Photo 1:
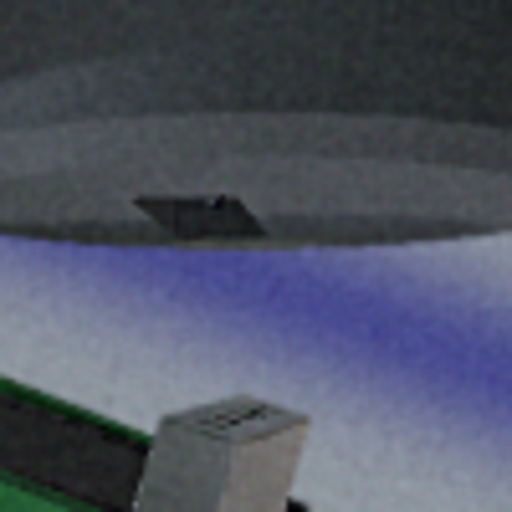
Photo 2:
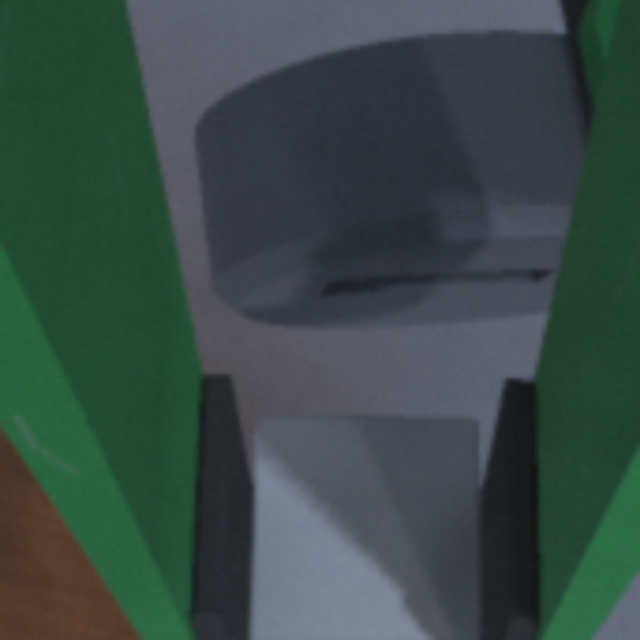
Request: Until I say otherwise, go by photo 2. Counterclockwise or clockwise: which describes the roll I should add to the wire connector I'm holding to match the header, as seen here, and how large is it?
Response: Clockwise, 9°.
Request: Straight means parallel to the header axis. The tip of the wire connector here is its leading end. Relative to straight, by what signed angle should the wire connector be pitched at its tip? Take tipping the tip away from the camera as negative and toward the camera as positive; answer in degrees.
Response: +20°
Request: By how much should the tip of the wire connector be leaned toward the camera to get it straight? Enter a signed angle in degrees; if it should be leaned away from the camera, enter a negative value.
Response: 20°
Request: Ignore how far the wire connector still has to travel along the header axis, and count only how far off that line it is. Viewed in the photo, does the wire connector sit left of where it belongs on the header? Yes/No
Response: Yes
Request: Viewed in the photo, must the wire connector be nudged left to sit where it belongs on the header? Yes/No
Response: No
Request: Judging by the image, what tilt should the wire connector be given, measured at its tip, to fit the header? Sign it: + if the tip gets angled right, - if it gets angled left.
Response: -6°
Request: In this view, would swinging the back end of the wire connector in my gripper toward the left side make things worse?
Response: Yes
